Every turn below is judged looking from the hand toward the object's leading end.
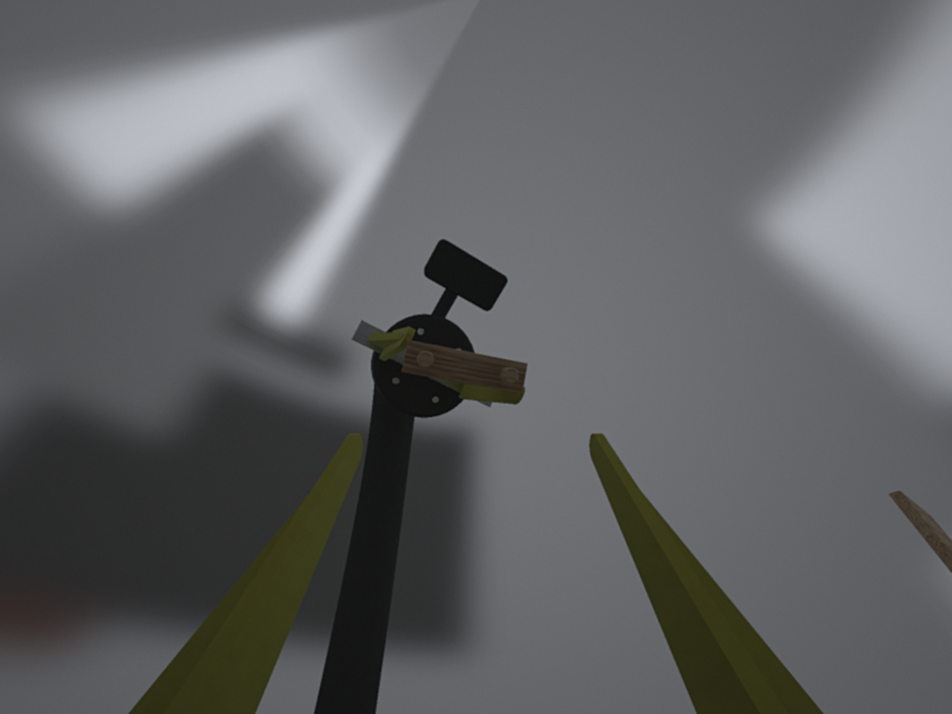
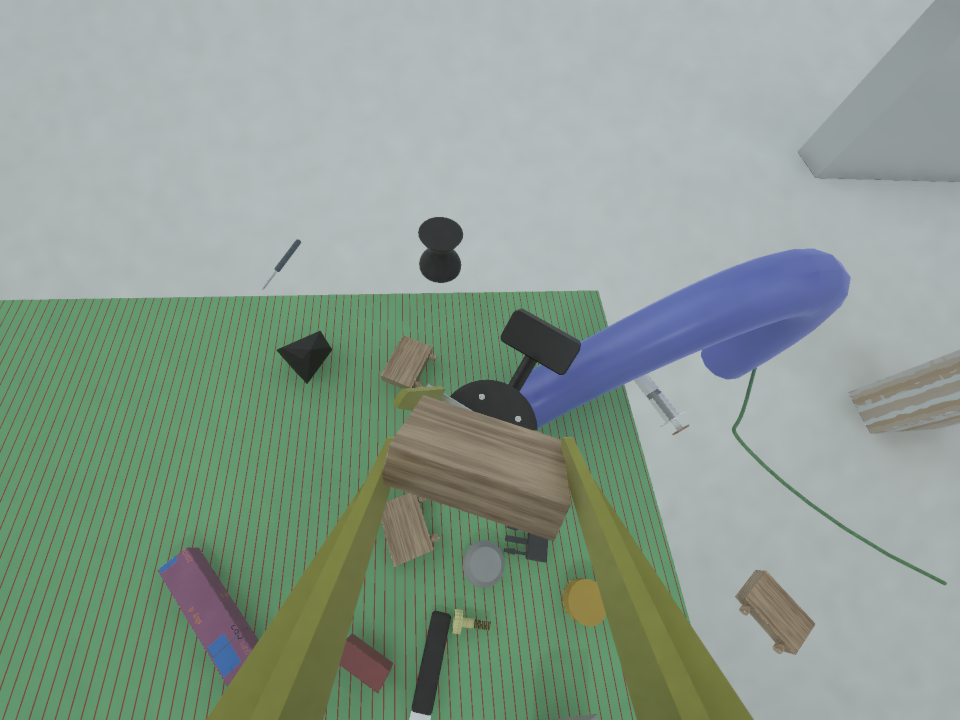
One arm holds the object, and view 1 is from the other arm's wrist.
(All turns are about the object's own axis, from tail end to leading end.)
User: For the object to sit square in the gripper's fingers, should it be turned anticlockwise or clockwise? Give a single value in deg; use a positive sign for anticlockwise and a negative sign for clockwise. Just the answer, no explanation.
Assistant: 16
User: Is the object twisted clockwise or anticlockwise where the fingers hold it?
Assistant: Clockwise
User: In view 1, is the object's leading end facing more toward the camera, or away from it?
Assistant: Toward
